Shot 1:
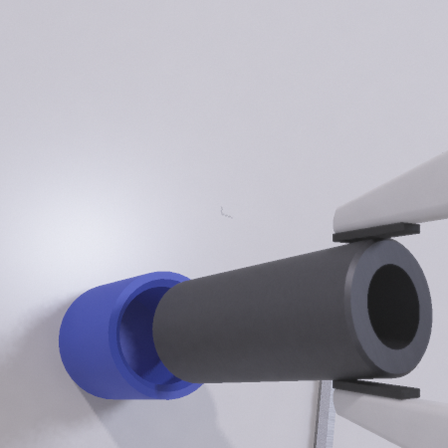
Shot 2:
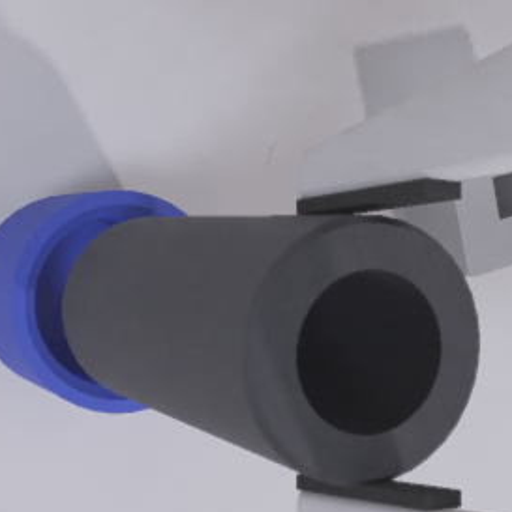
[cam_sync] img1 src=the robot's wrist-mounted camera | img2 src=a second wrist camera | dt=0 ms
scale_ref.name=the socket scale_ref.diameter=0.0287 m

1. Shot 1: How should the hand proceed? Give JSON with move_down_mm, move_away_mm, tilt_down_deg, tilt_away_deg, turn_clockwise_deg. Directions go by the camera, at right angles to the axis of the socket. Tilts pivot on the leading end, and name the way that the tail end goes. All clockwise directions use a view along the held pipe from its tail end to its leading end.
{"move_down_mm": 0.0, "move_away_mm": 0.0, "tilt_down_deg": 0, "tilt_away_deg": 0, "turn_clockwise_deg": 0}
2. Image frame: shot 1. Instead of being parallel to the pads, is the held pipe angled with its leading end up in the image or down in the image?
Down
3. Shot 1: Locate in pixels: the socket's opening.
(169, 334)
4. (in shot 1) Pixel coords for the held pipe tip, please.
(199, 331)
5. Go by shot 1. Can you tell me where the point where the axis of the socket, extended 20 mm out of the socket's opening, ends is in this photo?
(210, 329)
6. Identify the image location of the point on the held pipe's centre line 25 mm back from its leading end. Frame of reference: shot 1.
(258, 323)
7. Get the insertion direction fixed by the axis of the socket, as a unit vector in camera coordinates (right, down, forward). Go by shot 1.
[-0.73, 0.09, 0.67]
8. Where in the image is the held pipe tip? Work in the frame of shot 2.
(152, 308)
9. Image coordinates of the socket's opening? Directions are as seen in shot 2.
(123, 302)
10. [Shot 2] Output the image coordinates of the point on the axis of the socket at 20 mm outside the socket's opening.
(164, 311)
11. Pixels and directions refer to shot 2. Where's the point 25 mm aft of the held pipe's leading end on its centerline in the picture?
(214, 321)
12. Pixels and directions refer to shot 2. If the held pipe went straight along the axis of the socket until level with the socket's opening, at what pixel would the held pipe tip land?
(123, 302)
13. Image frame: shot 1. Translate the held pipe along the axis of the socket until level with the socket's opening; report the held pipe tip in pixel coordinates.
(169, 334)
